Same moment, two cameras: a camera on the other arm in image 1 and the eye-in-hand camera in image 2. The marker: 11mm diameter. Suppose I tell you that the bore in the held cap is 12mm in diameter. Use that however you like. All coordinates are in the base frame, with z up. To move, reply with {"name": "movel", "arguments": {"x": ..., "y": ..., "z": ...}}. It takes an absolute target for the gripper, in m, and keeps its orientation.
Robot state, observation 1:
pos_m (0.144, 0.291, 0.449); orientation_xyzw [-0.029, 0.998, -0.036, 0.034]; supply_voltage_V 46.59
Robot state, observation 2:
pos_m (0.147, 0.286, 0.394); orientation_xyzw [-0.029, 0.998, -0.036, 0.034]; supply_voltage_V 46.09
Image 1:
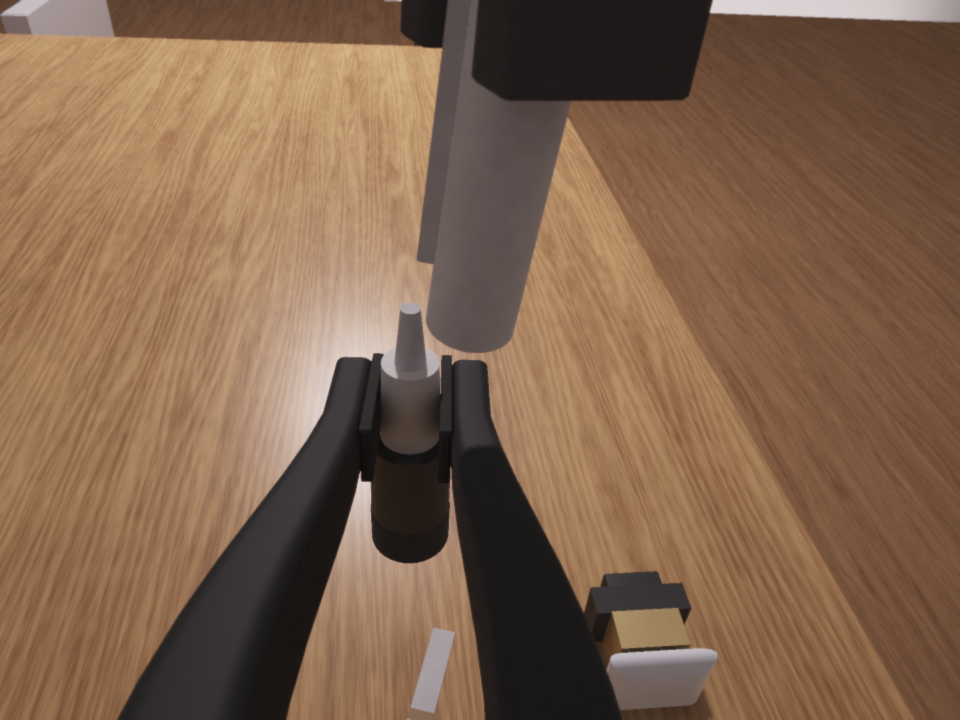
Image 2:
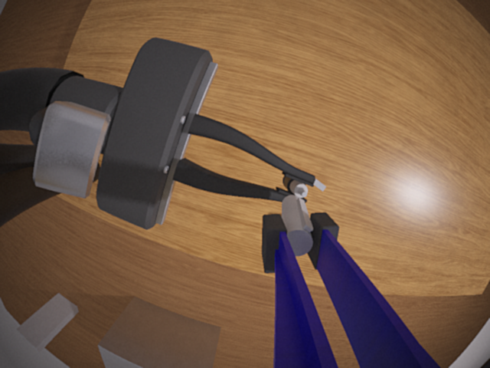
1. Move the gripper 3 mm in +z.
{"name": "movel", "arguments": {"x": 0.147, "y": 0.286, "z": 0.397}}
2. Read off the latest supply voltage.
46.09 V
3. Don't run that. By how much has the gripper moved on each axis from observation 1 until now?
(0.003, -0.005, -0.055)
